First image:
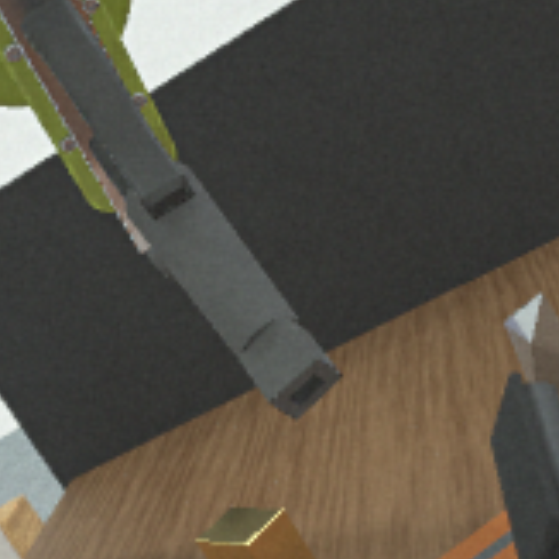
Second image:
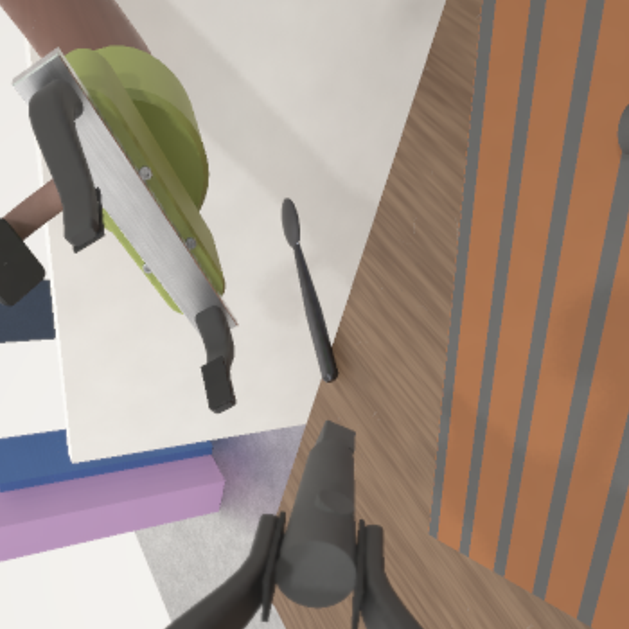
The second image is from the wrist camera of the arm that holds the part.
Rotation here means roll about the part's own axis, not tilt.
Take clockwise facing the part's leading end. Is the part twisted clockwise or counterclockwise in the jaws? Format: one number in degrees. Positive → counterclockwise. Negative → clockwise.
+18
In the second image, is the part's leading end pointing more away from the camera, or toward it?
Away
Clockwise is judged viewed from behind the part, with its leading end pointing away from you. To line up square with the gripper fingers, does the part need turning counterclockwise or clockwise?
Counterclockwise
